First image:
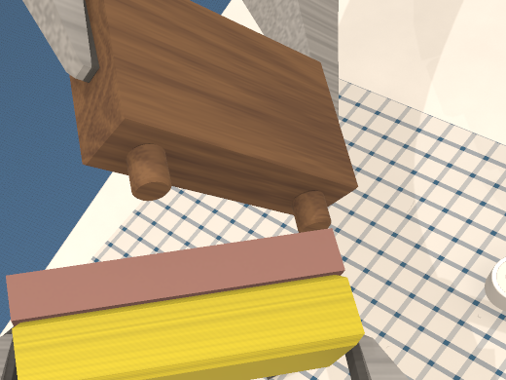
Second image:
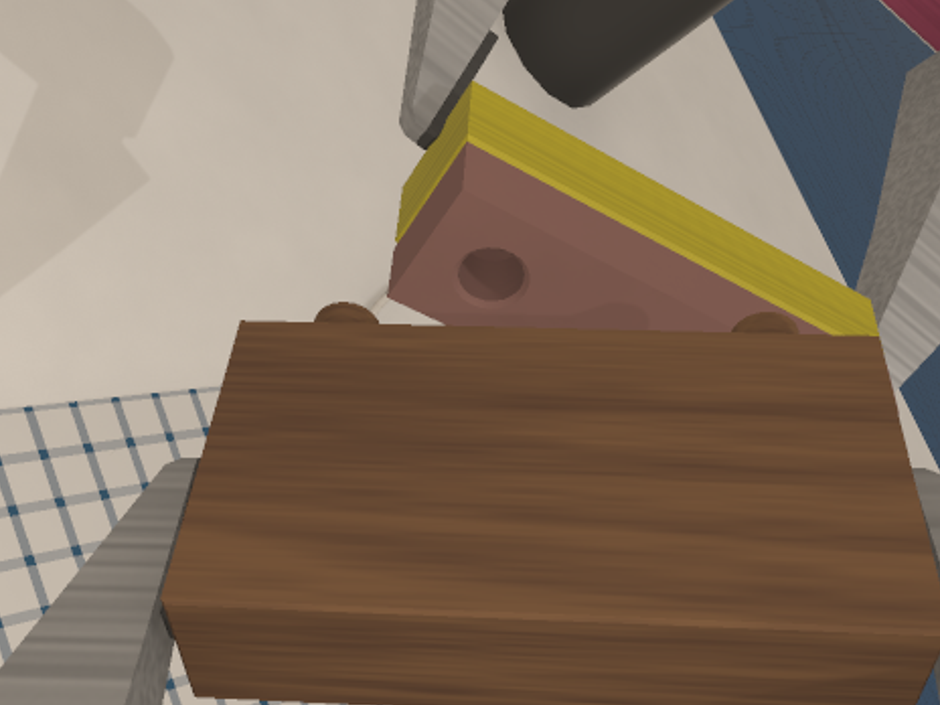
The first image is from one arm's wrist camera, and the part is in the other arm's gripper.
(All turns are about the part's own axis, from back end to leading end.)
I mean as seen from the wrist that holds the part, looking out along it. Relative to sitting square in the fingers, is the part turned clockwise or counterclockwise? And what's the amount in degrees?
0 degrees
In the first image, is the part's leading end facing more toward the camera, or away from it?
Toward
